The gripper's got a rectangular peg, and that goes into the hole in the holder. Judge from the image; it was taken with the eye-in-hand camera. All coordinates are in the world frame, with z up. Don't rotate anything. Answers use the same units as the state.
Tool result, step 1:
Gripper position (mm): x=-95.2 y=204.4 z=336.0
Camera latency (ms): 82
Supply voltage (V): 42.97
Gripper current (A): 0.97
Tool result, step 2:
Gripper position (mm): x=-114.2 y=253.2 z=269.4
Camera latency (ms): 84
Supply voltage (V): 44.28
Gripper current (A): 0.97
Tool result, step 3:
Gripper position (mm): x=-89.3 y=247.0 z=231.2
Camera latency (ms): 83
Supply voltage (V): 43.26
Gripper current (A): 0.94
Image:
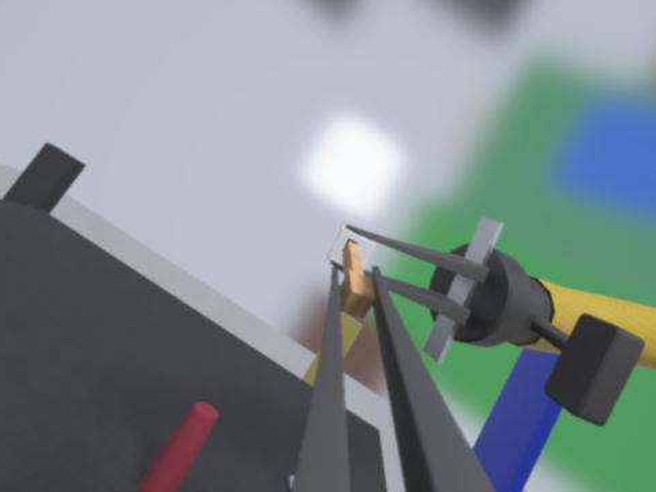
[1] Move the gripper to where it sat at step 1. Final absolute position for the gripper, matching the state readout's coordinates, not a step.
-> x=-95.2 y=204.4 z=336.0
